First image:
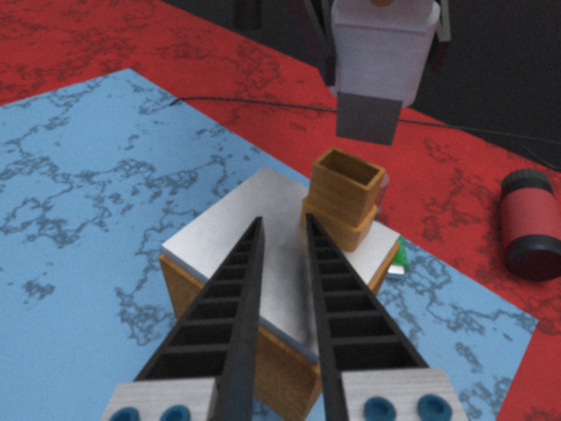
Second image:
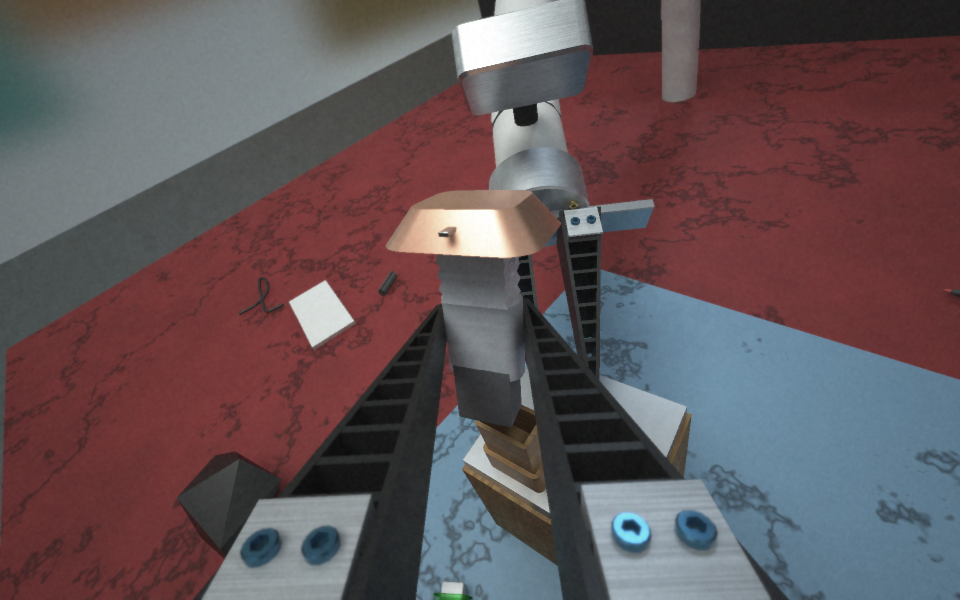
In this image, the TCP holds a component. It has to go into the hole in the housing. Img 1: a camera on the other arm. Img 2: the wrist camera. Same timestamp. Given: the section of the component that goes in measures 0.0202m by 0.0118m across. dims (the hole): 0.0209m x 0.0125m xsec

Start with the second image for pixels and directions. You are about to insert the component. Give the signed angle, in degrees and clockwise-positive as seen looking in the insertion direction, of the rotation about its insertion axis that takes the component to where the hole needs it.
+18°
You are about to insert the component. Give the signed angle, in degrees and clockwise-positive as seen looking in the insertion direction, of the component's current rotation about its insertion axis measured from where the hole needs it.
-18°
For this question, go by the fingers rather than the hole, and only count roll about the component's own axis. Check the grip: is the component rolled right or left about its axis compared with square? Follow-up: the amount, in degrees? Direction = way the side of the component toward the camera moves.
21° left
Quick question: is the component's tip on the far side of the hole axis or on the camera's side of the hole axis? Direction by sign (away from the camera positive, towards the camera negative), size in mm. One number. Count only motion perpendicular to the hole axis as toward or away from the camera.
-3.0
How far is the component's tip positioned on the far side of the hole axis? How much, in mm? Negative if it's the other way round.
-3.0
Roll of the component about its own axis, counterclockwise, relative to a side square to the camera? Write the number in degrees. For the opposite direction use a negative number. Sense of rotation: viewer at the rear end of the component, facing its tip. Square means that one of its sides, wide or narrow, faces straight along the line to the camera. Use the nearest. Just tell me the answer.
-23
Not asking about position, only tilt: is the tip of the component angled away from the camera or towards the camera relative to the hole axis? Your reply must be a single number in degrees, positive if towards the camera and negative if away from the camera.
+14
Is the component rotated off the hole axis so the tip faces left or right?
left
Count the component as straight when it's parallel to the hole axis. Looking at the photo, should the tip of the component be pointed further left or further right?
It should be pointed further right.
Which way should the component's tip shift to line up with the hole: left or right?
right
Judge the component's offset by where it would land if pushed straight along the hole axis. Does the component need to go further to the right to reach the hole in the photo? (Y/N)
Y
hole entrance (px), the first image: (349, 166)
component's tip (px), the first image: (366, 129)
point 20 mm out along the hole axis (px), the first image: (360, 121)
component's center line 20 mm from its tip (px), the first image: (372, 88)
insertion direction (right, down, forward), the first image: [-0.06, 0.71, 0.70]
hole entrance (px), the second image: (509, 419)
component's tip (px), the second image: (490, 412)
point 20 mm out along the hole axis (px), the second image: (497, 390)
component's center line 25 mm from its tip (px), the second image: (485, 354)
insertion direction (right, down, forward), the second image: [0.26, 0.72, 0.64]
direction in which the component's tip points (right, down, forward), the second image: [0.08, 0.91, 0.41]
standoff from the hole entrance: 14.0 mm
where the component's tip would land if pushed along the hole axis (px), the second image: (499, 431)
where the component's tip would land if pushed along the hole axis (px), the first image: (358, 160)
